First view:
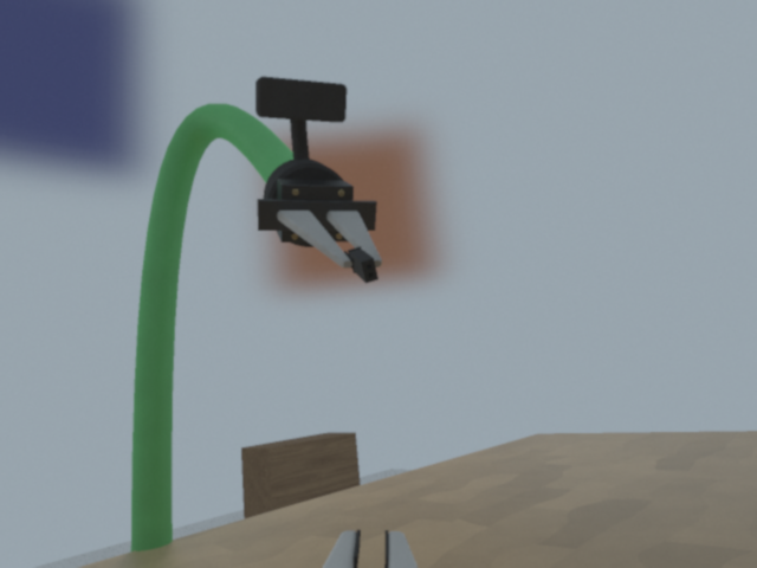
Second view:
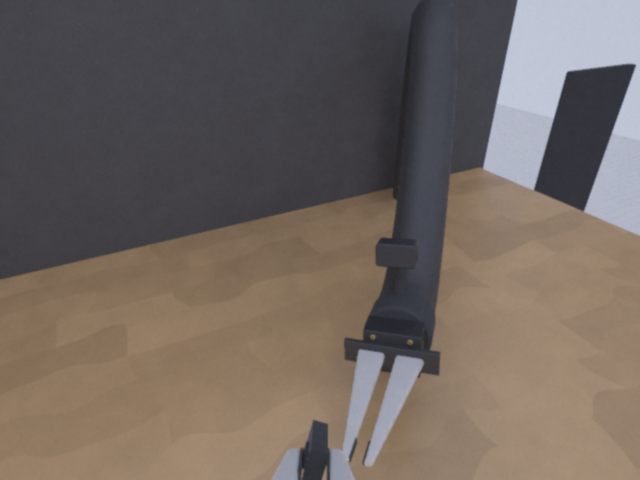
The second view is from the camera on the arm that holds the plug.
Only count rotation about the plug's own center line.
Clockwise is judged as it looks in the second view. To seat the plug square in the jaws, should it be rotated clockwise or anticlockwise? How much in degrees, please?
16 degrees anticlockwise
